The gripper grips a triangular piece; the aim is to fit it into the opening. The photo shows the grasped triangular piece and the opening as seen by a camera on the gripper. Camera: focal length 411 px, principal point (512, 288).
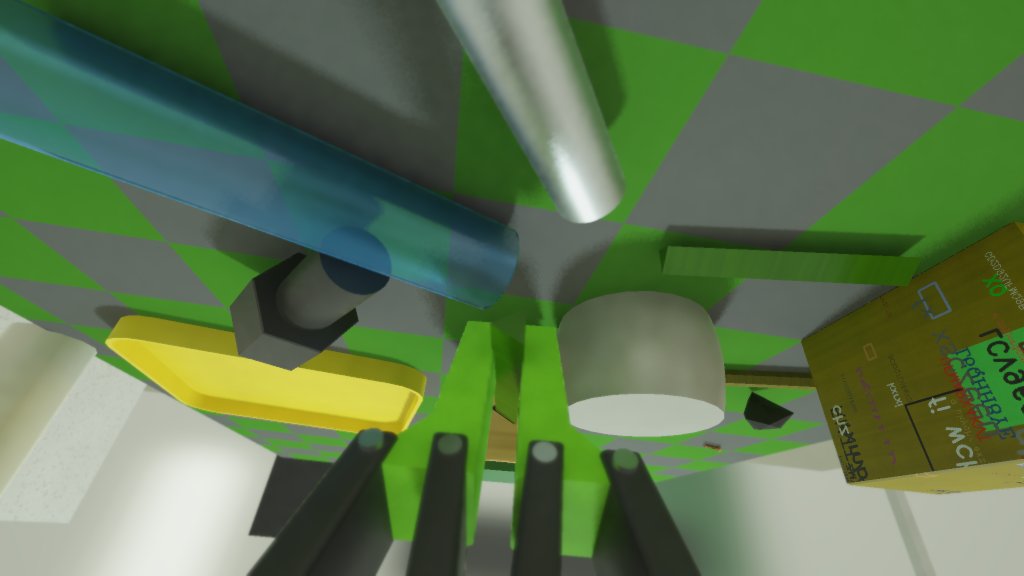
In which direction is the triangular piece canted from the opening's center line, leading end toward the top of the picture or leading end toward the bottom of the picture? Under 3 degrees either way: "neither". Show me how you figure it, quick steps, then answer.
Leading end at (510, 411)
50 mm back along its center line: (512, 363)
If it were straight, that would be at (512, 363)
The difference has a component of 0.0 px toward the bottom of the picture
At about 3.31 px/mm, that's 0.0 / 3.31 = 0.0 mm
Its tail end leans asin(0.0 / 50) = 0° that way
Answer: neither

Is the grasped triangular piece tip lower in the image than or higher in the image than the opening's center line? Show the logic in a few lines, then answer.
Leading end at (510, 411), opening at (506, 408)
Gap along the axis ≈ 8.7 mm
Pushed straight in, it lands at (509, 417)
Its miss has a component of 8.7 px toward the bottom of the picture
Scale that way ≈ 2.46 px/mm
Offset = 8.7 / 2.46 = 3.5 mm
Answer: lower

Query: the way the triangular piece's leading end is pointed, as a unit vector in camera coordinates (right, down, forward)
[-0.02, 0.53, 0.85]
